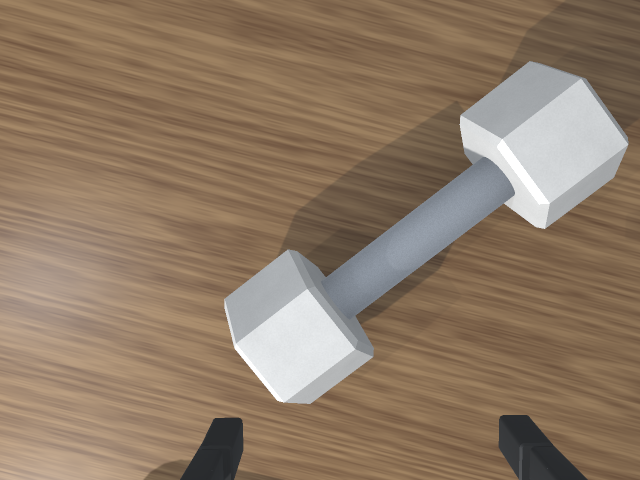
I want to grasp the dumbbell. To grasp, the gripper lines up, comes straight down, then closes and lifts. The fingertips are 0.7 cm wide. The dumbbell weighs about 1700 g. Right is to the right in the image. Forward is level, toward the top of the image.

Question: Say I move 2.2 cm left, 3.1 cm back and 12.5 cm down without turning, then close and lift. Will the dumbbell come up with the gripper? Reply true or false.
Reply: false

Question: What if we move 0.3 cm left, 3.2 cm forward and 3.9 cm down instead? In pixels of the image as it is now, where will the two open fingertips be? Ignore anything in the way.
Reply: (252, 285) and (456, 282)

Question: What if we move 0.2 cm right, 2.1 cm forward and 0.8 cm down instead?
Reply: (254, 346) and (499, 343)
